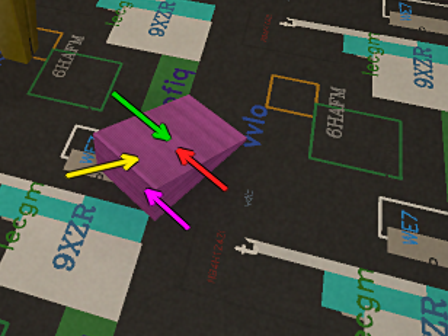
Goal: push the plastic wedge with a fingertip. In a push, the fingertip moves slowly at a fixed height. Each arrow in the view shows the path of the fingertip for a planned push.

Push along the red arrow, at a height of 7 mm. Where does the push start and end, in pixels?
From [225, 188] to [179, 150]

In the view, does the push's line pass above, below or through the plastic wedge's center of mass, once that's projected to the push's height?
Above it

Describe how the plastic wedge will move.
It slides, and turns counterclockwise by about 30° (seen from above).
